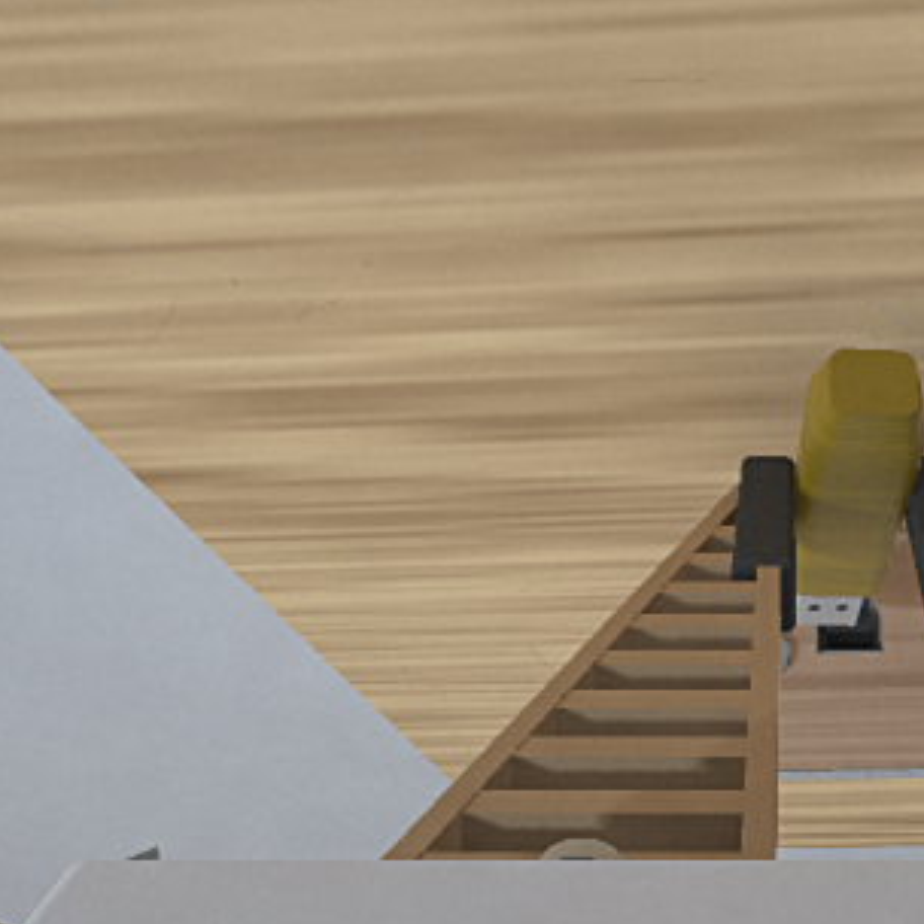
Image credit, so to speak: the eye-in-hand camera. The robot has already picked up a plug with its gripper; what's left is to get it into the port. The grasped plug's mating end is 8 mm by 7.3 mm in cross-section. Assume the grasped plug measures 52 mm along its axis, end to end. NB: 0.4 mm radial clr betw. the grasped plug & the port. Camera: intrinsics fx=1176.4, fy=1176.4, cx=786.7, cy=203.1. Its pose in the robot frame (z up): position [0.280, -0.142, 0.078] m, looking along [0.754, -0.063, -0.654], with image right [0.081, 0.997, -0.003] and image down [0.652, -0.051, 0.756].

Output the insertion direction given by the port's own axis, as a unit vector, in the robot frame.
[1.00, 0.00, 0.00]

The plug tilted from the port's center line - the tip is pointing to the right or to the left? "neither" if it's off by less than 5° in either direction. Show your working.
Tip at (823, 598)
50 mm back along its center line: (871, 394)
If it were straight, that would be at (794, 398)
The difference has a component of 76.5 px to the right
At about 9.96 px/mm, that's 76.5 / 9.96 = 7.7 mm
Its tail end leans asin(7.7 / 50) = 9° that way, so its tip points to the left
Answer: Left

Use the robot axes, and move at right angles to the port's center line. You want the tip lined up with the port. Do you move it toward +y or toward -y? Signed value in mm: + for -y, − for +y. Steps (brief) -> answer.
Move to the right ≈ 3.0 mm, along [0.00, 1.00, -0.10]
Move further from the camera ≈ 0.8 mm, along [0.00, -0.10, -1.00]
y: 3.0 × 1.0 + 0.8 × -0.1 = 2.9 mm
Answer: -2.9

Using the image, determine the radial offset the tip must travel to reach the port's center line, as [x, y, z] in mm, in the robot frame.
[0.0, 2.9, -1.1]

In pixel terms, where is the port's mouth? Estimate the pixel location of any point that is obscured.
(848, 621)

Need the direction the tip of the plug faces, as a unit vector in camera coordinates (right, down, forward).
[-0.07, 0.66, 0.75]

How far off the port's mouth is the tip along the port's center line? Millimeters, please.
11.2 mm

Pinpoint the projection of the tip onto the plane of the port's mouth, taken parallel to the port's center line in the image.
(828, 630)
